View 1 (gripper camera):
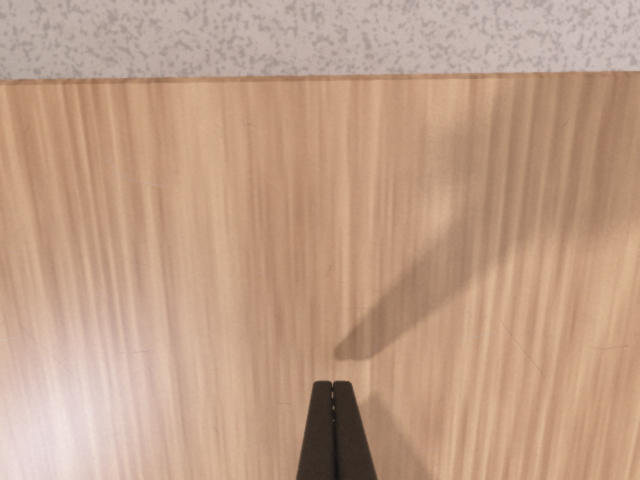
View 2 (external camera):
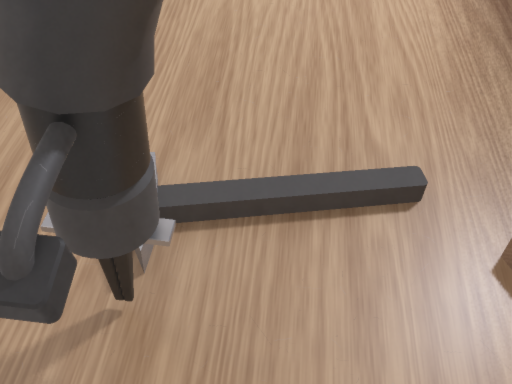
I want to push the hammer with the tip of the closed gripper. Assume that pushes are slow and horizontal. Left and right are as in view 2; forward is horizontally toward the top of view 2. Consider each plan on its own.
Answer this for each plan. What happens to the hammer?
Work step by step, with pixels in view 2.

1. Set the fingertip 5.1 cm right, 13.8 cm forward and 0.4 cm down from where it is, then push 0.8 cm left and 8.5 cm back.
Center of mass: [160, 199]
Path: [203, 180] to [186, 249]
Looking along the push, its line passes 3.2 cm left of the center of mass.
Pushing on the left turns it clockwise.
Answer: It slides, and turns clockwise by about 60° (seen from above).

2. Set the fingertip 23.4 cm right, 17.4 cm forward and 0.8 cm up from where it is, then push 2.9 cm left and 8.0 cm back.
Center of mass: [160, 199]
Path: [388, 152] to [372, 210]
Looking along the push, its line passes 18.1 cm left of the center of mass.
Pushing on the left turns it clockwise.
Answer: It slides, and turns clockwise by about 15° (seen from above).
